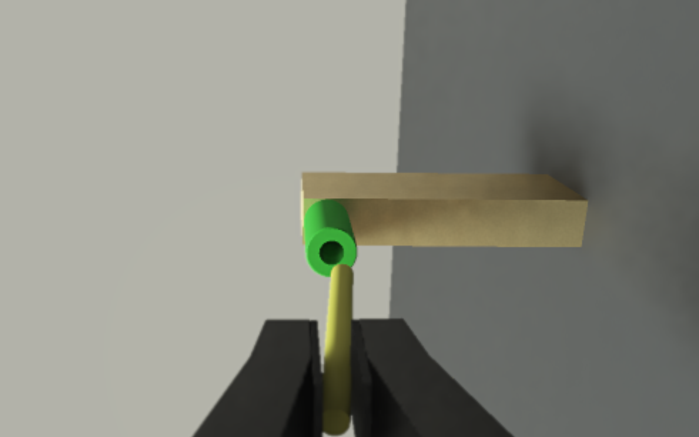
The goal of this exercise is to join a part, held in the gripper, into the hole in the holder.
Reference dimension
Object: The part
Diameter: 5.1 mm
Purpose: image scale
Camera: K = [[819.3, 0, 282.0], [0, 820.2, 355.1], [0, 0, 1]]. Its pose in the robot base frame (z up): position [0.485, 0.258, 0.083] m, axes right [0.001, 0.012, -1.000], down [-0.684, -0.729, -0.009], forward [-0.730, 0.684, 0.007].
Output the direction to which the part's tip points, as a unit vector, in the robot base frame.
[-0.34, 0.94, -0.07]
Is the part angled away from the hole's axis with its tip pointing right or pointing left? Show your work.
Tip at (342, 274)
50 mm back along its center line: (336, 378)
If it were straight, that would be at (358, 359)
The difference has a component of 24.9 px left
At about 5.74 px/mm, that's 24.9 / 5.74 = 4.3 mm
Its back end leans asin(4.3 / 50) = 5° that way, so its tip points right
Answer: right
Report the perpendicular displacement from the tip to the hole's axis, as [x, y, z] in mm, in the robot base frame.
[1.0, 0.4, 1.9]
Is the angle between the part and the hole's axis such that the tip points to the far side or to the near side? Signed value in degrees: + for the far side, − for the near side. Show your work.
Tip at (342, 274)
50 mm back along its center line: (336, 378)
If it were straight, that would be at (358, 359)
The difference has a component of 14.9 px to the far side
At about 5.24 px/mm, that's 14.9 / 5.24 = 2.8 mm
Its back end leans asin(2.8 / 50) = 3° that way, so its tip points to the near side
Answer: -3
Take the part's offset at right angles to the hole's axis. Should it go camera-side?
Yes.
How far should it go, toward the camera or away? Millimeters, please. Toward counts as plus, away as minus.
+1.4 mm
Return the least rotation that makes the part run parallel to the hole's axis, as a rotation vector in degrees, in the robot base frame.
[4, 2, 4]
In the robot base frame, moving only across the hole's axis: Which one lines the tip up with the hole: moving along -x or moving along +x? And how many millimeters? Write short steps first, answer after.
Move right ≈ -1.6 mm, along [0.18, 0.08, -0.98]
Move to the far side ≈ -1.4 mm, along [-0.89, -0.40, -0.20]
x: -1.6 × 0.18 + -1.4 × -0.89 = 1.0 mm
Answer: 1.0 mm +x
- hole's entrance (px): (331, 252)
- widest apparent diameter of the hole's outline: 25 px
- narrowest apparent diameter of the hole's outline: 24 px
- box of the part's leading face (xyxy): [331, 263, 353, 284]
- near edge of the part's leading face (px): (340, 263)
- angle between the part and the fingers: 6 deg
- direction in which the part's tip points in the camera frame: [0.08, -0.45, 0.89]
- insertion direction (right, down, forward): [0.01, -0.39, 0.92]
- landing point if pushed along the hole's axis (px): (339, 257)
